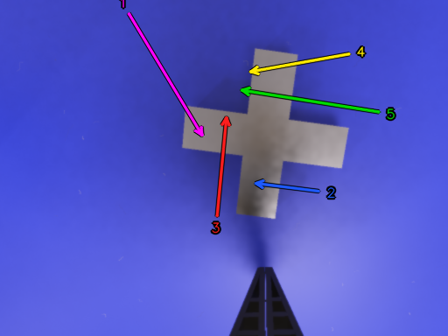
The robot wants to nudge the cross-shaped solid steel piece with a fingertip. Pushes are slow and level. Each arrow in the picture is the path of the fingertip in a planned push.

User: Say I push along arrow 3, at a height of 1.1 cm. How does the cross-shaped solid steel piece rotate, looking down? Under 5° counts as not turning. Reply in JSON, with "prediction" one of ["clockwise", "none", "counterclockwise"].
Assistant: {"prediction": "clockwise"}
